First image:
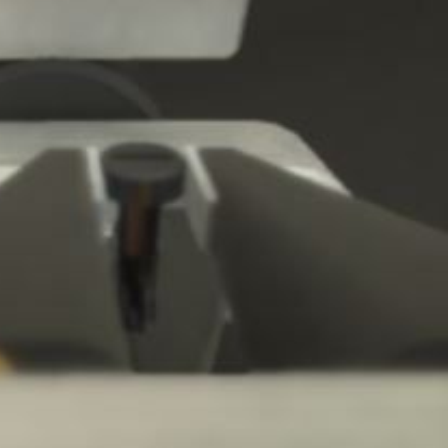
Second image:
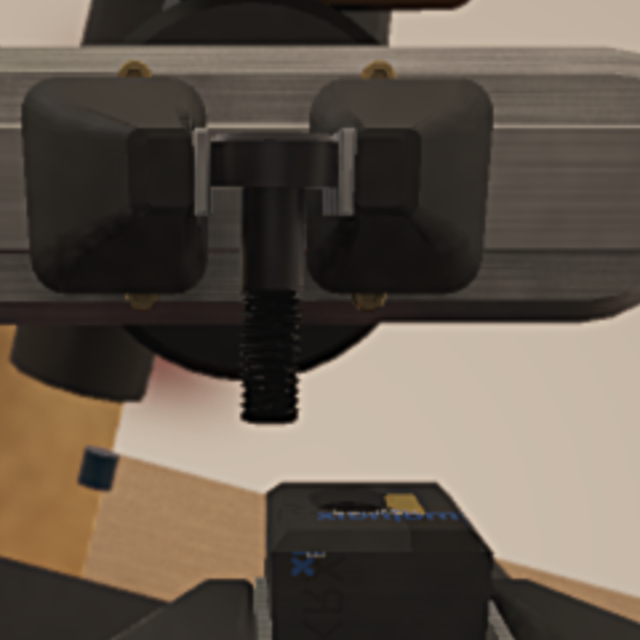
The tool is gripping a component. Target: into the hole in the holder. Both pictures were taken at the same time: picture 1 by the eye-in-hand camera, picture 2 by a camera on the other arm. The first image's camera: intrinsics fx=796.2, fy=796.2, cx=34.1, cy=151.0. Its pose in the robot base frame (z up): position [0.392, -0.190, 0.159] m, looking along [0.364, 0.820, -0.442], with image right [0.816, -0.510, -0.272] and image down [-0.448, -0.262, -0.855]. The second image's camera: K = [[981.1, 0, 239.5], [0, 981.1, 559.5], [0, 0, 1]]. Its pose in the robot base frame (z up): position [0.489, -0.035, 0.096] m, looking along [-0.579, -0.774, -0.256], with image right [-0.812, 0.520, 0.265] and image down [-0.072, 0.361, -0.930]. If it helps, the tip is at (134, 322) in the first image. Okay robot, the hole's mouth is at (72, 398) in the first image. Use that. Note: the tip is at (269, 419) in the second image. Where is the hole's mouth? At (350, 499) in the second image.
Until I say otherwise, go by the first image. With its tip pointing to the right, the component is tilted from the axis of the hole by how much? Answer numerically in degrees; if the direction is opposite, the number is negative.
0

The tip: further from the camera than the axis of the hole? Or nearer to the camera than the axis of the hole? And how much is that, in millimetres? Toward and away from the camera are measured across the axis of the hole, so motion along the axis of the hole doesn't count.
5.5 mm further

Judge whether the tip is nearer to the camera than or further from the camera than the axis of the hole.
further

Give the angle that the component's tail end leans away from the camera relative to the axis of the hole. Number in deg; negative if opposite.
0
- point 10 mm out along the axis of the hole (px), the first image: (73, 339)
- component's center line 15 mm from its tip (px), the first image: (138, 228)
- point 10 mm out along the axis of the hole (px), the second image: (354, 404)
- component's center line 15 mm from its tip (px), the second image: (272, 258)
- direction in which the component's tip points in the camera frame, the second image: [-0.01, 0.94, 0.33]
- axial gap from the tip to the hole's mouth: 9.4 mm
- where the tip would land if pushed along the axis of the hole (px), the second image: (268, 512)
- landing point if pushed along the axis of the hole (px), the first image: (131, 375)

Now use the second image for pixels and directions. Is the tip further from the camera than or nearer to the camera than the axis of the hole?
nearer

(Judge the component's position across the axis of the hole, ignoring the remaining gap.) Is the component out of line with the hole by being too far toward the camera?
Yes
